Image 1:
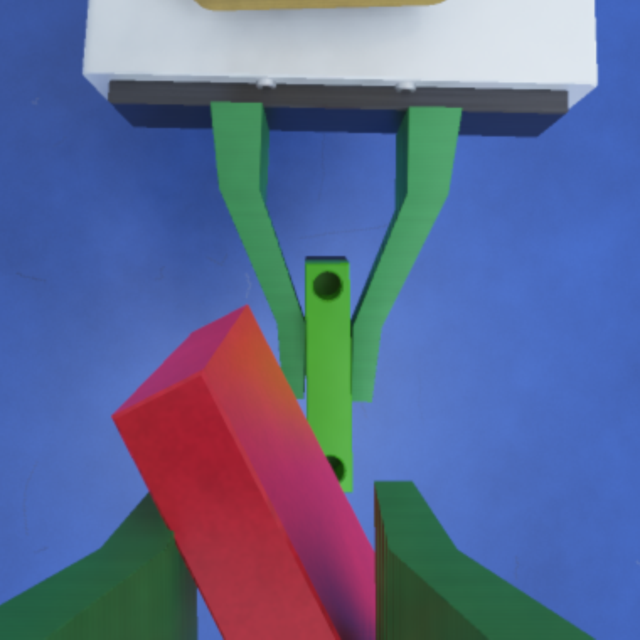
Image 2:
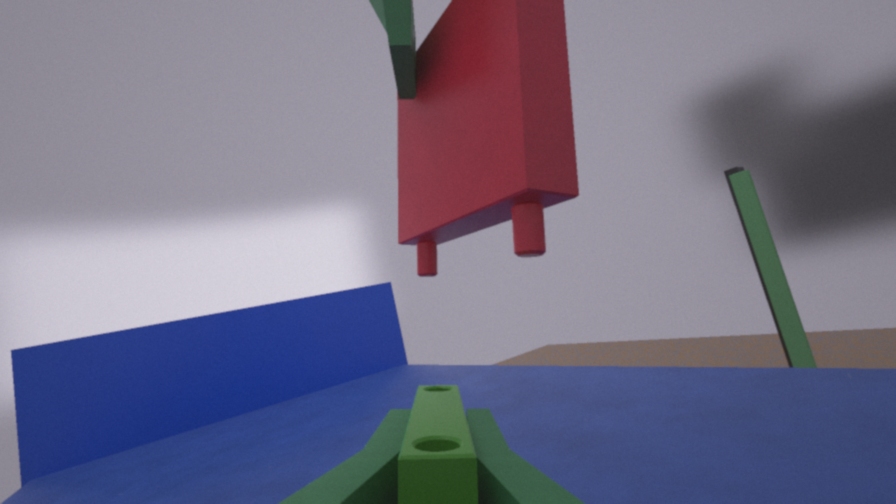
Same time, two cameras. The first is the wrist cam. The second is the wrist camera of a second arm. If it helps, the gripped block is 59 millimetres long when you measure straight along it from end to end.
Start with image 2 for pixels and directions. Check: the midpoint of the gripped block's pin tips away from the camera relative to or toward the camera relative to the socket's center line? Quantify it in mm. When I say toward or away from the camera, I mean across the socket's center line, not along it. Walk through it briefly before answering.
Image 2: leading end at (468, 268), socket at (437, 408)
Image 1: leading end at (294, 442), socket at (328, 378)
Let g be the gap along the axis, d the offset away from image 2's camera, and s the offset to the right in image 2
s ≈ 7.0 mm
In image 2 it looks 28.0 mm out along the axis: 0.98 g + 0.22 d - 0.01 s = 28.0
In image 1 it looks 11.0 mm out along the axis: 0.24 g + 0.97 d - 0.11 s = 11.0
Solving: g = 27.4 mm, d = 5.3 mm
Answer: Away, 5.3 mm
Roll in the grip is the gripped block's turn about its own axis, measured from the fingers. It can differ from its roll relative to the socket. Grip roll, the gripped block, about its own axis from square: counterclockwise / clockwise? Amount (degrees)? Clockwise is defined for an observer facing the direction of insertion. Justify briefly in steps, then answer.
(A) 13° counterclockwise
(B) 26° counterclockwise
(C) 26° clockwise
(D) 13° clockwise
Across its leading end, its midline runs from (457, 267) to (478, 268)
Square in the fingers, that would run from (456, 268) to (480, 267)
So it's rolled about 26° counterclockwise
Answer: B
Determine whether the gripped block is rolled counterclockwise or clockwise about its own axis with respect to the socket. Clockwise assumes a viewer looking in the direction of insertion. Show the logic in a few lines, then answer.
Across its leading end, its midline runs from (457, 267) to (478, 268)
Matched to the socket, that would run from (456, 268) to (480, 267)
So it's rolled about 26° counterclockwise
Answer: Counterclockwise
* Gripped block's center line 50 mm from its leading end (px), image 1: (282, 588)
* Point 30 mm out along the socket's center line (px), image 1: (332, 418)
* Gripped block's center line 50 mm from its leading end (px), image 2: (461, 56)
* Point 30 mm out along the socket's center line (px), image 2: (434, 254)
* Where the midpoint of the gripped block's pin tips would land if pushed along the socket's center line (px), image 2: (472, 402)
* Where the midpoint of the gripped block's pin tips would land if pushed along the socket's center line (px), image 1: (297, 401)
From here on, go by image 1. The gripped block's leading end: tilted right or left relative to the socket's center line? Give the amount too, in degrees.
0°
